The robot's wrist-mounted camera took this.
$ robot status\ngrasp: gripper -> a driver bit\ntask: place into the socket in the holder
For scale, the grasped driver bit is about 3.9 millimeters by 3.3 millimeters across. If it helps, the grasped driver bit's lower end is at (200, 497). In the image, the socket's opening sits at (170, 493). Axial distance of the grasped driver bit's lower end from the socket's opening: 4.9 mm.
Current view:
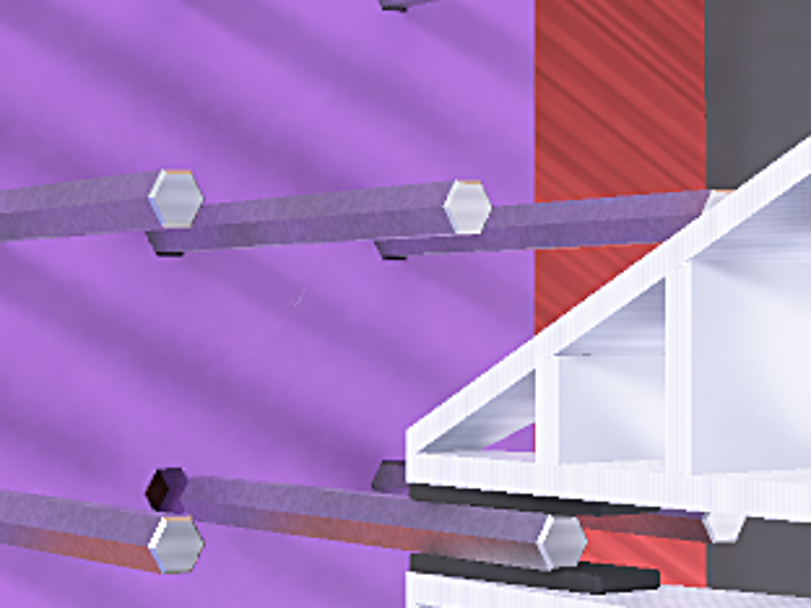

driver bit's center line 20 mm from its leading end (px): (346, 515)
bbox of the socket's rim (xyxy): [146, 468, 193, 518]
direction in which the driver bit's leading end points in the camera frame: [-0.46, 0.00, 0.89]
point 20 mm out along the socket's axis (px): (308, 510)
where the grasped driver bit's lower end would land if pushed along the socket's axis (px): (169, 493)
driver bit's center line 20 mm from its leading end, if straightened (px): (346, 516)
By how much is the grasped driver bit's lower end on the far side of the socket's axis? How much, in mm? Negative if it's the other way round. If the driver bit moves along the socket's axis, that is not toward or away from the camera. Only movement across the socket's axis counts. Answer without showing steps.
0.0
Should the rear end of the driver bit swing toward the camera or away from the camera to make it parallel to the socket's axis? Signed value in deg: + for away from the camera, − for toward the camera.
0
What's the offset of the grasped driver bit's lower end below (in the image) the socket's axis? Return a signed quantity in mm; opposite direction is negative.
0.1
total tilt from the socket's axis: 0 degrees
